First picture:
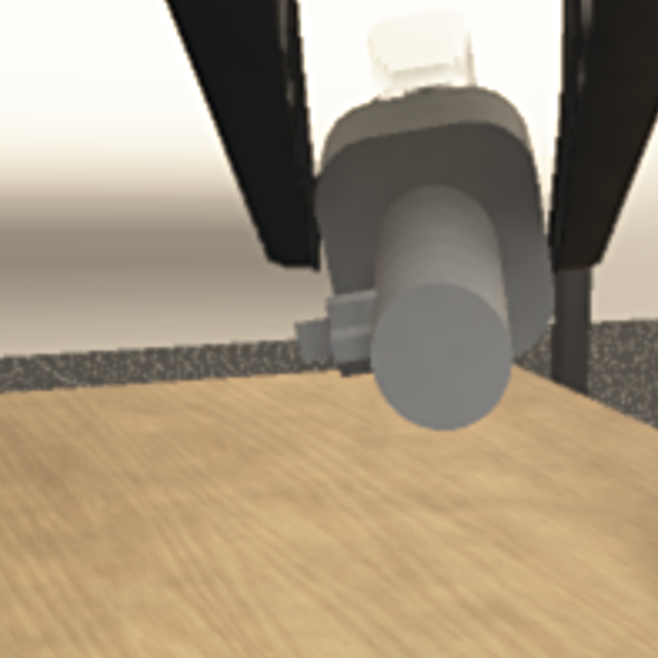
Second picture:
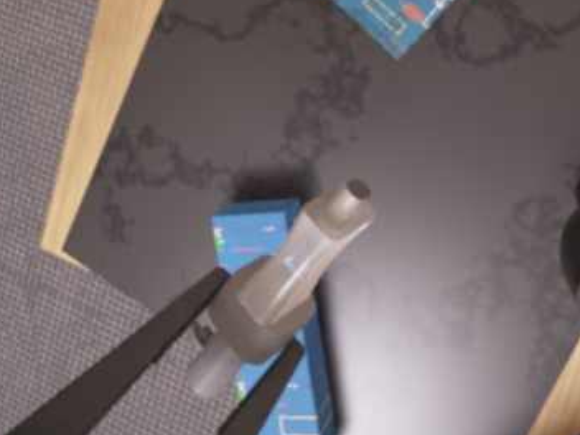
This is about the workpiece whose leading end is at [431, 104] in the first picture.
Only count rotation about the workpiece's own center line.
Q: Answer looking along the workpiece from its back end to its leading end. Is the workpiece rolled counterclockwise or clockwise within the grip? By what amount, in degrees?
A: Counterclockwise, 9°
